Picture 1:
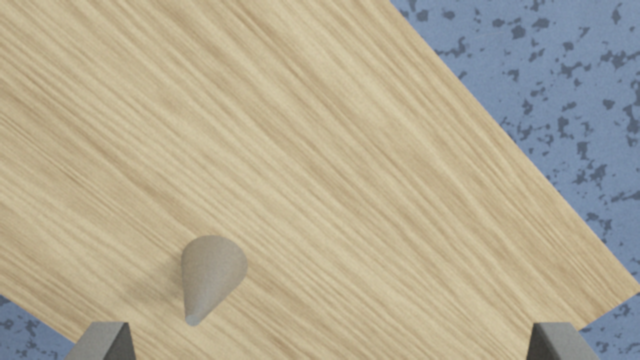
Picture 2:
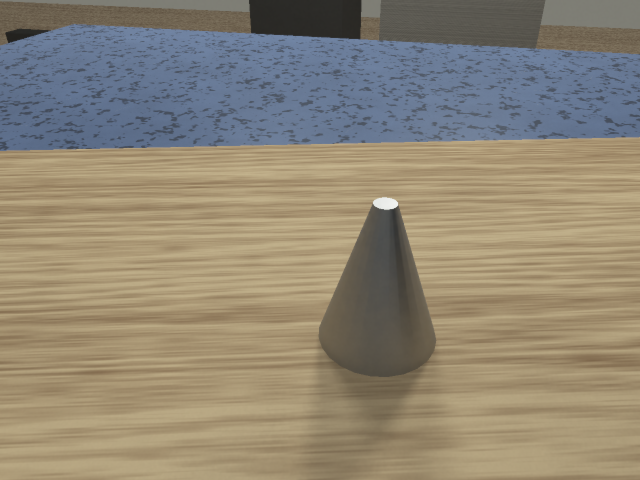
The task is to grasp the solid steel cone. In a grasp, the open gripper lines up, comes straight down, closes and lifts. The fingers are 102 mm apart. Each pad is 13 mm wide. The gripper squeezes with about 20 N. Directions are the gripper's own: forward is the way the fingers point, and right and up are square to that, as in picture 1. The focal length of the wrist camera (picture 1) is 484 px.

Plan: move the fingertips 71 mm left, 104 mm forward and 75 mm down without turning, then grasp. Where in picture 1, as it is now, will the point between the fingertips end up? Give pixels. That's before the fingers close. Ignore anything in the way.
(192, 313)

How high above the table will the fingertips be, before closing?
49 mm

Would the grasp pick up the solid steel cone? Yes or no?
Yes
